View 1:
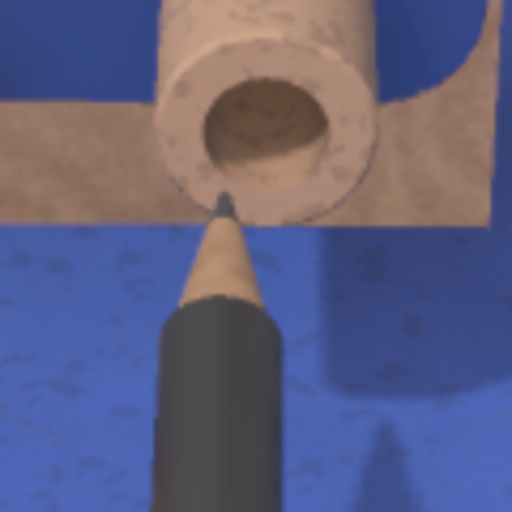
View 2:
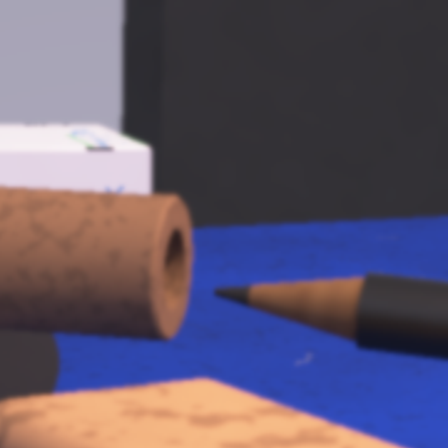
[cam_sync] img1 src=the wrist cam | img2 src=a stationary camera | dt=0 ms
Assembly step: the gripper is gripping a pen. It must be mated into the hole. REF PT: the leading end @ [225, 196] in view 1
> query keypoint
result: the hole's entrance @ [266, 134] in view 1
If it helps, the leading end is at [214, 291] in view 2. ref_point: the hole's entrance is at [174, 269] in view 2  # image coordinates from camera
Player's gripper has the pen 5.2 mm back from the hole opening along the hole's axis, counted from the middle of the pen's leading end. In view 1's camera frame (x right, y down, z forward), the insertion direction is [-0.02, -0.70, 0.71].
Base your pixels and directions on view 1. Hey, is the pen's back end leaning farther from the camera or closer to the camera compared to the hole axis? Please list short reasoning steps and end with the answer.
Leading end at [225, 196]
20 mm back along its center line: [219, 388]
If it were straight, that would be at [220, 373]
The difference has a component of 14.8 px farther from the camera
At about 13.28 px/mm, that's 14.8 / 13.28 = 1.1 mm
Its back end leans asin(1.1 / 20) = 3° that way, so its leading end points closer to the camera
Answer: farther

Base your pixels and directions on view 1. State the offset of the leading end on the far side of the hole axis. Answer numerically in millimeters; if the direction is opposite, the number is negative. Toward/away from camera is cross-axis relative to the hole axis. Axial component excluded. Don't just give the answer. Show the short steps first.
View 1: leading end at [225, 196], hole at [266, 134]
View 2: leading end at [214, 291], hole at [174, 269]
Let g be the gap along the axis, d the offset away from view 1's camera, and s the offset to the right in view 1
s ≈ -2.7 mm
In view 1 it looks 4.1 mm out along the axis: 0.52 g + 0.85 d + 0.01 s = 4.1
In view 2 it looks 4.3 mm out along the axis: 0.96 g + 0.04 d + 0.26 s = 4.3
Solving: g = 5.1 mm, d = 1.7 mm
Answer: +1.7

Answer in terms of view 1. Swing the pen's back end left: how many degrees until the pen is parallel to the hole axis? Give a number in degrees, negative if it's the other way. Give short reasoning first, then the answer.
Leading end at [225, 196]
20 mm back along its center line: [219, 388]
If it were straight, that would be at [220, 373]
The difference has a component of 0.1 px left
At about 16.19 px/mm, that's 0.1 / 16.19 = 0.0 mm
Its back end leans asin(0.0 / 20) = 0° that way
Answer: 0

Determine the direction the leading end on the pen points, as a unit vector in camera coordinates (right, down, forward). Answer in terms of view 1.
[-0.02, -0.74, 0.67]

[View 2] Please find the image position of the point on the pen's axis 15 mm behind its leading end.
[356, 309]

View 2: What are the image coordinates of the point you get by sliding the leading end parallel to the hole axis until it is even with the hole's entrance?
[167, 288]

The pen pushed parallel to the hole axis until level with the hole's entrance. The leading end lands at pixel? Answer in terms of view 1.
[226, 154]
